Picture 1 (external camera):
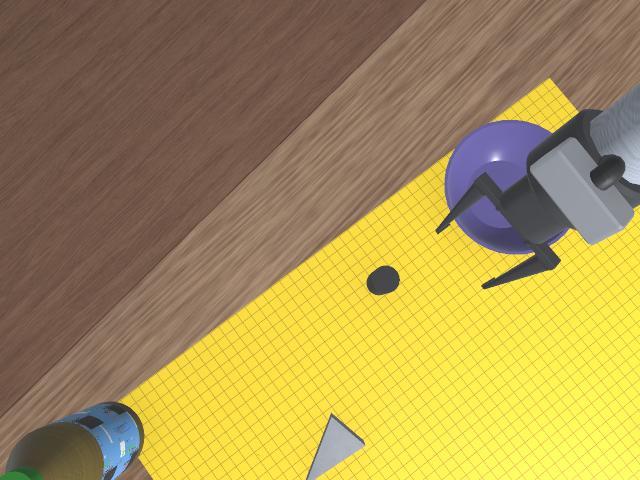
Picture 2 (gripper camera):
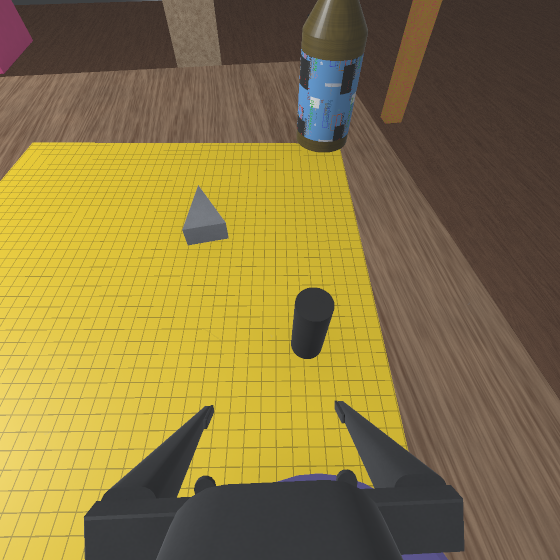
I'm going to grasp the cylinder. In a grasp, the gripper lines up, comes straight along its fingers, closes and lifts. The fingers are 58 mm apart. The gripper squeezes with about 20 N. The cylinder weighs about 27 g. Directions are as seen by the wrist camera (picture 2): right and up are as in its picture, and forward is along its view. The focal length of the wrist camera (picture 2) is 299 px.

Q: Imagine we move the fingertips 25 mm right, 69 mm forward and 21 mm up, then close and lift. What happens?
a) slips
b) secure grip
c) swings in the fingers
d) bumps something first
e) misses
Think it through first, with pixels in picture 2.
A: Open fingertips: [270, 336] and [351, 334]
Their height above the table: 27 mm
Way in: clear.
The fingers overlap it by 15 mm from their tips.
Width at the pads: 22 mm
Once gripped, the pads press on it about 20° from head-on.
Weight: about 27 g
Center of mass: [310, 326]
The pads can hold that.
Answer: b
